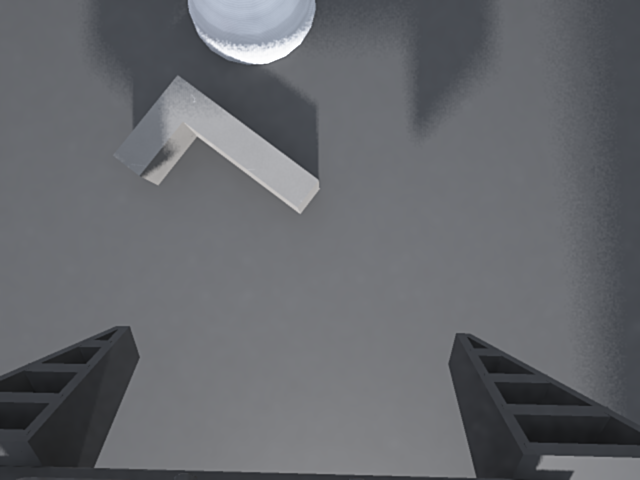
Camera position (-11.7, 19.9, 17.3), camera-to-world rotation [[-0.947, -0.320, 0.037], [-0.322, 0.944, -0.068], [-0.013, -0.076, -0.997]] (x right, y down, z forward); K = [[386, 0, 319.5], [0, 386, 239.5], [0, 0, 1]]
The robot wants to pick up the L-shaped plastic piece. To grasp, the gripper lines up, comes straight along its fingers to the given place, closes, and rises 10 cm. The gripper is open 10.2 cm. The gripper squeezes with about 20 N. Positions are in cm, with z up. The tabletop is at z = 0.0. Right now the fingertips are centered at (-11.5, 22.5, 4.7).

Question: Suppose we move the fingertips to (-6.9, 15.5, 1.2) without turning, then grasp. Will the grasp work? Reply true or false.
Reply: false

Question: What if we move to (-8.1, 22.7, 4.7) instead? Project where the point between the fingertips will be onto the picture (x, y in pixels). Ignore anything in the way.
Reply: (193, 316)

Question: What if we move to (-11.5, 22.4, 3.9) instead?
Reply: (295, 338)
